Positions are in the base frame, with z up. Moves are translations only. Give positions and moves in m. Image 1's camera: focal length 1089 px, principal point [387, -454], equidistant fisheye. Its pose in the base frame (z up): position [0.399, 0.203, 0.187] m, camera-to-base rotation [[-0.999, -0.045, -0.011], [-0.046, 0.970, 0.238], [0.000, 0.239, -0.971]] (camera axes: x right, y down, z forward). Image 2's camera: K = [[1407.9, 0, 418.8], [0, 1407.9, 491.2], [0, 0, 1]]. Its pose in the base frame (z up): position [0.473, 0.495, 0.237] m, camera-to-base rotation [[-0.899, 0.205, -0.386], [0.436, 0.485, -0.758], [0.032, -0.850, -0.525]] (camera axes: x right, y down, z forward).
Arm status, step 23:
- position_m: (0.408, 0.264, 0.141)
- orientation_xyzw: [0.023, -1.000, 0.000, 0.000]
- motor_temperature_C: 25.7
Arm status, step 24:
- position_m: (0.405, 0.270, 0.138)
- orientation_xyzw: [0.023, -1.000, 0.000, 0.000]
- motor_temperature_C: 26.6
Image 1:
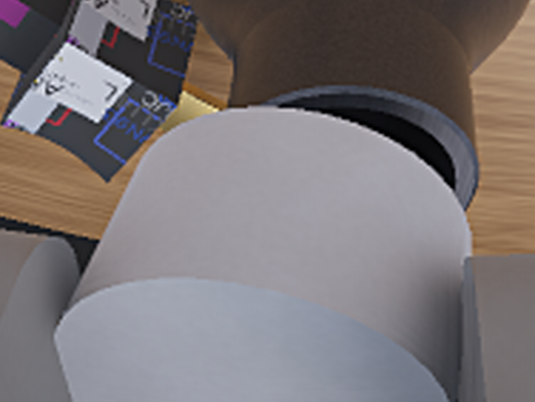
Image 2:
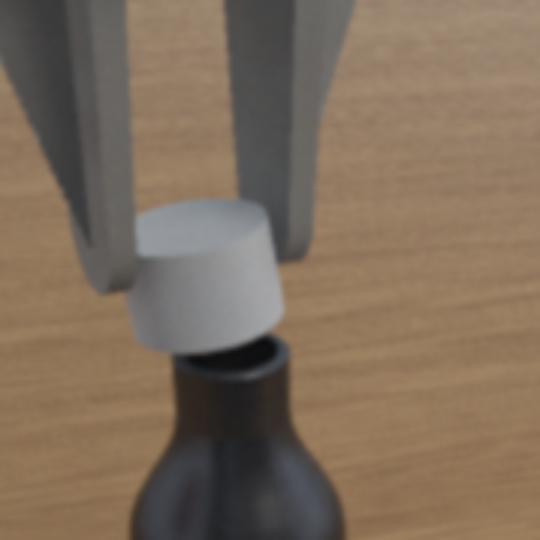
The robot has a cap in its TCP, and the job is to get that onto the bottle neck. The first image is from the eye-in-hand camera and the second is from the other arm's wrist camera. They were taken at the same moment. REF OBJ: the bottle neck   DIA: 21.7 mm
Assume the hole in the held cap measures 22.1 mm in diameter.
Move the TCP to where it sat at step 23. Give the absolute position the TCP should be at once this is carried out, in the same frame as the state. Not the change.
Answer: (0.408, 0.264, 0.141)
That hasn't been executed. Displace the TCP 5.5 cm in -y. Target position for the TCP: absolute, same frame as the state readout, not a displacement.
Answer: (0.405, 0.215, 0.138)
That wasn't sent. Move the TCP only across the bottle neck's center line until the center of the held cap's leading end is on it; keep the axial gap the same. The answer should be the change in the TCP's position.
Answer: (-0.004, 0.000, 0.000)
